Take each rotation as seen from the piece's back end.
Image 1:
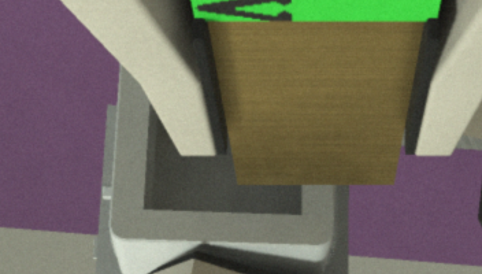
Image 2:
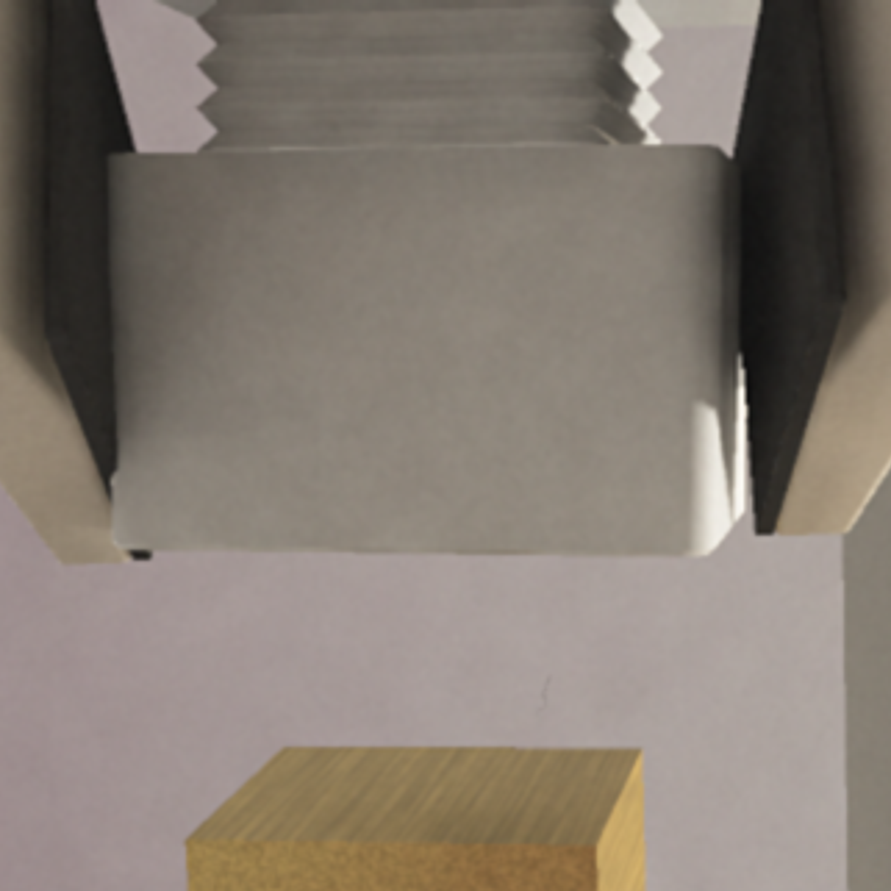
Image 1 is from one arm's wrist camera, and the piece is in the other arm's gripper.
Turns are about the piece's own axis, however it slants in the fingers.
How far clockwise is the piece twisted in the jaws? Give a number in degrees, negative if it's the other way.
10
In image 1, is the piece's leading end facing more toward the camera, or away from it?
toward
